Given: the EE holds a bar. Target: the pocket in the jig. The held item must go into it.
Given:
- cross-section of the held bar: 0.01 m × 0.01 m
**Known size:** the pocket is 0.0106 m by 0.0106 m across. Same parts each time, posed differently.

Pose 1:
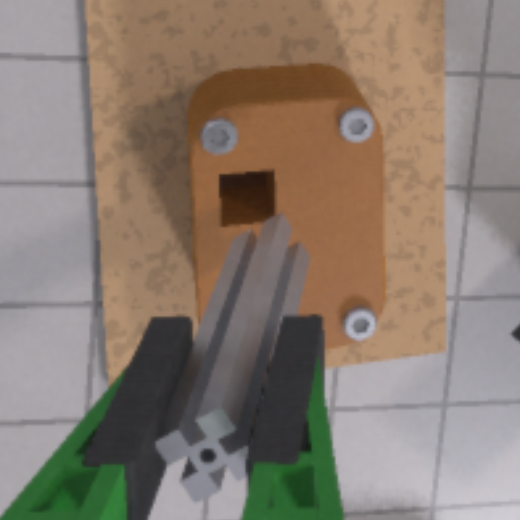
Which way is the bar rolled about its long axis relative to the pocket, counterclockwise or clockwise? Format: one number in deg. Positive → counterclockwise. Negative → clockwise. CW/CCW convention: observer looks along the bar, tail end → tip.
+29.4
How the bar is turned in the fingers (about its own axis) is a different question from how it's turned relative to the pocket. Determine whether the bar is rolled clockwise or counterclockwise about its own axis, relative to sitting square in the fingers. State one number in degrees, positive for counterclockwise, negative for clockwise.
+29.4
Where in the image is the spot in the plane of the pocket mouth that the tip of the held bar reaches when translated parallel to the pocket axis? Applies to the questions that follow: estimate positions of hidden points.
(264, 212)

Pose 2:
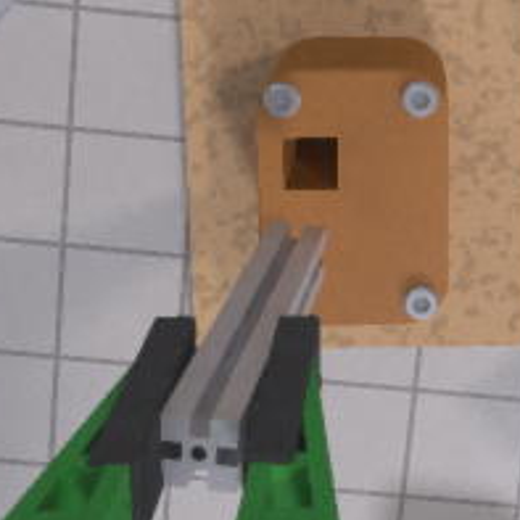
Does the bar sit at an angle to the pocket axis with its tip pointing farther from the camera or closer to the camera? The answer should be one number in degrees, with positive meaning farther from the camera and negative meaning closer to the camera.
-1.5
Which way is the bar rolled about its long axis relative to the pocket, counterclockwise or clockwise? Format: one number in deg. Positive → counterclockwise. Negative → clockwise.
-4.3
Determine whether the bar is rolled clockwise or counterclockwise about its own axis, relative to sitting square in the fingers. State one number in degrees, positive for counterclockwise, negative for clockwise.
-4.3
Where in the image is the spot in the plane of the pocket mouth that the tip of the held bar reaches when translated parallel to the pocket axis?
(306, 214)

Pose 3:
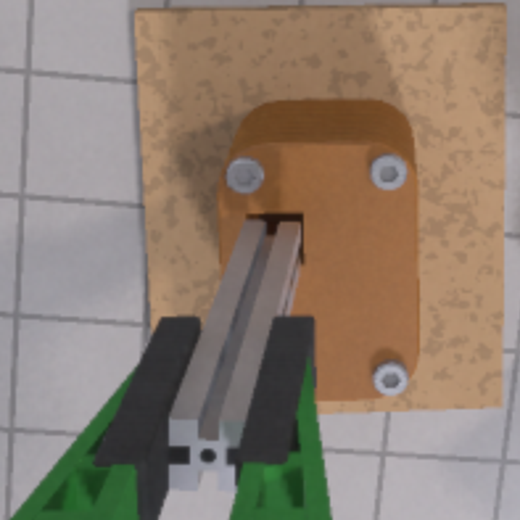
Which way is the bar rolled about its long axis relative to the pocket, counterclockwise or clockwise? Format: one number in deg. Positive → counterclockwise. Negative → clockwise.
-2.7
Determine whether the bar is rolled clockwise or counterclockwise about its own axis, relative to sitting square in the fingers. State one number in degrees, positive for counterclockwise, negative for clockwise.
-2.7
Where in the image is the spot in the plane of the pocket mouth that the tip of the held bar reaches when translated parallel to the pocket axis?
(275, 232)

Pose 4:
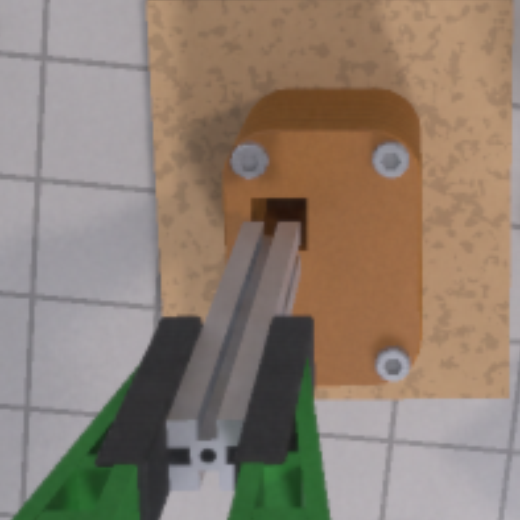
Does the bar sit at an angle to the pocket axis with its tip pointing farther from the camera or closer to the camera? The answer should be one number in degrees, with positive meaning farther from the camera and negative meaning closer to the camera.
0.0
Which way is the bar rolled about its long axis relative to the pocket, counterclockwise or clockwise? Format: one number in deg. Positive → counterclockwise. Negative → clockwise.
0.0
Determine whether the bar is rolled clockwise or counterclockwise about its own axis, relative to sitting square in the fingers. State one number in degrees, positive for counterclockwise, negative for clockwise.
0.0
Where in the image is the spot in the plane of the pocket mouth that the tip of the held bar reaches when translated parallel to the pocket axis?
(279, 224)

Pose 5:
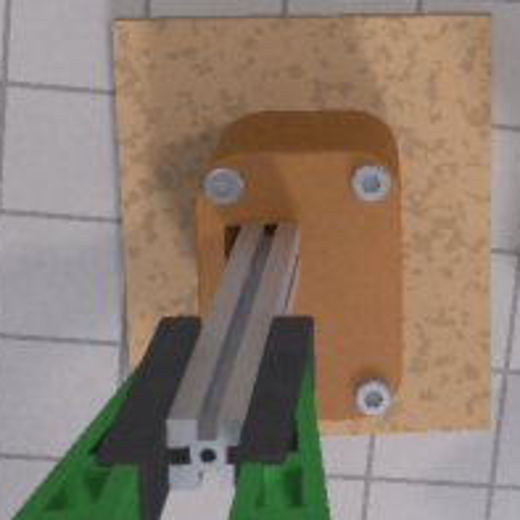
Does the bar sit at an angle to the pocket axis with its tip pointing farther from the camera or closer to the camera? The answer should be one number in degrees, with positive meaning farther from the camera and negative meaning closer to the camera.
-2.2
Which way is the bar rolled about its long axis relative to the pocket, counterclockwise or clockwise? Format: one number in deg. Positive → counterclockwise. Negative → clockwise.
-0.4
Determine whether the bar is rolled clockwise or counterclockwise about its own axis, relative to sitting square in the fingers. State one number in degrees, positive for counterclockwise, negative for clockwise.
-0.4
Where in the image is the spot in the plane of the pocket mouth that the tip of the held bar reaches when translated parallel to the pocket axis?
(272, 244)
